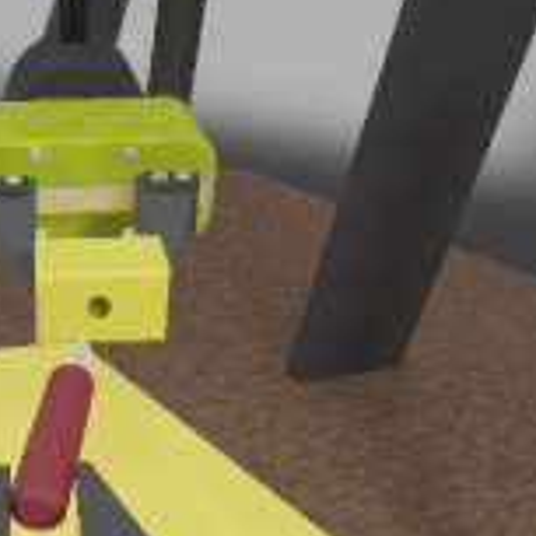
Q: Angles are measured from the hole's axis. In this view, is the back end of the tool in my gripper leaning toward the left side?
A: Yes
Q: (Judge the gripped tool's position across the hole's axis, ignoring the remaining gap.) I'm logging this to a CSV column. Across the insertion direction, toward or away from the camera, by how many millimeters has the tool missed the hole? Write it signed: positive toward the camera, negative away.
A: 5.7
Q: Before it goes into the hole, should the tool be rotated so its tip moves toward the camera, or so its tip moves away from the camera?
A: It should be rotated so its tip moves toward the camera.
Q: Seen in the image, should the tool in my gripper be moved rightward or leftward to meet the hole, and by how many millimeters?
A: Rightward, 4.5 mm
